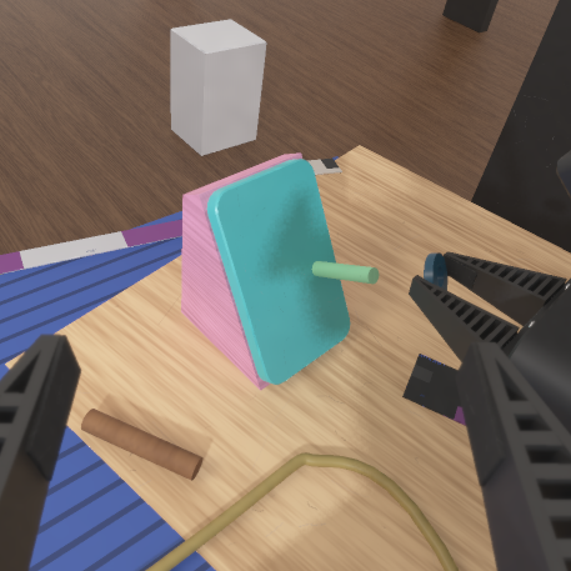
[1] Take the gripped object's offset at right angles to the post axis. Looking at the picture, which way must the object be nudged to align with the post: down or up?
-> Down
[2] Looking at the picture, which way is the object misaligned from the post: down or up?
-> Up
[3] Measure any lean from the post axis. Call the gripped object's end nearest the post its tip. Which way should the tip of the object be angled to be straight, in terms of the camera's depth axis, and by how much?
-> Away from the camera, 16°
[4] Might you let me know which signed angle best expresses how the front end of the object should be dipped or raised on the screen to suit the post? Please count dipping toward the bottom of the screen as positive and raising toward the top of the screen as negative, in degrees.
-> -9°
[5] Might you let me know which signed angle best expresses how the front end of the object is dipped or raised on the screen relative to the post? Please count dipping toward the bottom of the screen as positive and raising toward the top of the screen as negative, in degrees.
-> +9°
